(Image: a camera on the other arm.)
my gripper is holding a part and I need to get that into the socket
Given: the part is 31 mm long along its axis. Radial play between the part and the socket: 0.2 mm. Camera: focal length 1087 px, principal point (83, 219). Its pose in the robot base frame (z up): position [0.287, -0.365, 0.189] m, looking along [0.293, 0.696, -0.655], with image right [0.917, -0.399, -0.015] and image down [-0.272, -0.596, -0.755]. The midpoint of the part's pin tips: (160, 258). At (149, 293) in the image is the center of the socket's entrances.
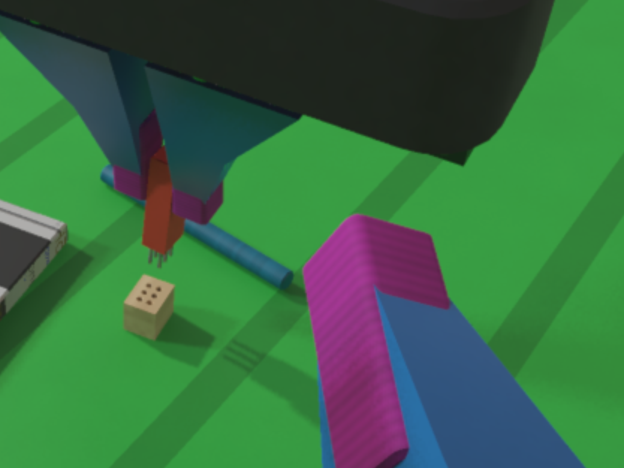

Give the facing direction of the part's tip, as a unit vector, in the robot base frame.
[-0.05, 0.02, -1.00]
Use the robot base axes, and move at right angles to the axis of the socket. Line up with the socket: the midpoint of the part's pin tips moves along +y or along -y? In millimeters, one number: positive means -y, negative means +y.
3.5
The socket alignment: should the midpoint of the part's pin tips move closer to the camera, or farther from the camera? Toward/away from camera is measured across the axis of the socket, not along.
closer
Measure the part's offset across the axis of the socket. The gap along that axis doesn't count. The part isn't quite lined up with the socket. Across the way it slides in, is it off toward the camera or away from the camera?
away
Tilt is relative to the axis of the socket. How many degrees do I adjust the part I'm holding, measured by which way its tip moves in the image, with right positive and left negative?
3°
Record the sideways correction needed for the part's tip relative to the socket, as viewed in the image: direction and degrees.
Right, 3°
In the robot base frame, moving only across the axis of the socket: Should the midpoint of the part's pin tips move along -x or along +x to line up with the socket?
-x
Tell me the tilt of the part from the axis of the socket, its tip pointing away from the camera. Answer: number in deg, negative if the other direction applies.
0
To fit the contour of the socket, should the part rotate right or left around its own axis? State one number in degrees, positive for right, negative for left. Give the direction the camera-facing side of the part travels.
5
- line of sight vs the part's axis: 47°
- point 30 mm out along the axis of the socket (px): (152, 195)
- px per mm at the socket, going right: 4.3
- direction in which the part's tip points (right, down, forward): [-0.04, 0.76, 0.65]
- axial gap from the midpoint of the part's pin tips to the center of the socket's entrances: 6.6 mm
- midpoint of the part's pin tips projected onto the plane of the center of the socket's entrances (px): (159, 279)
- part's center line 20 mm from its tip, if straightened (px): (162, 192)
